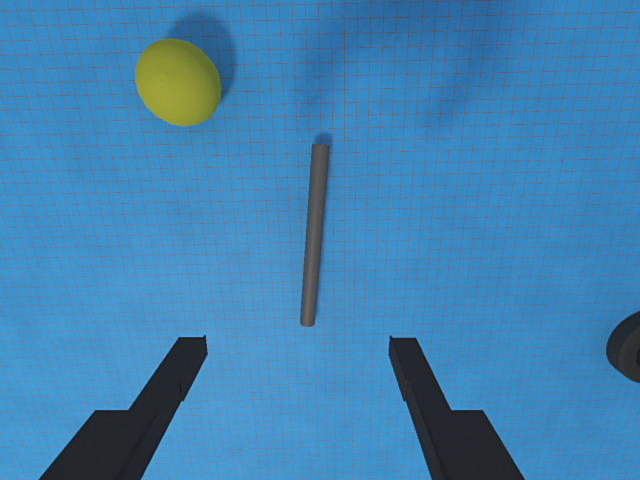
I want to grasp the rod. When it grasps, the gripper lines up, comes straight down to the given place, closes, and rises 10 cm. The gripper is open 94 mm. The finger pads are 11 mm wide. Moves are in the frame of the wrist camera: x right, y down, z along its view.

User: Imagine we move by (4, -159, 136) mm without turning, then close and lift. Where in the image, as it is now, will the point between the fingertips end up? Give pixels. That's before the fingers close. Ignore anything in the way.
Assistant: (312, 126)

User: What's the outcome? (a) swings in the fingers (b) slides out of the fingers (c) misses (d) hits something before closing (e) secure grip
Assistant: c
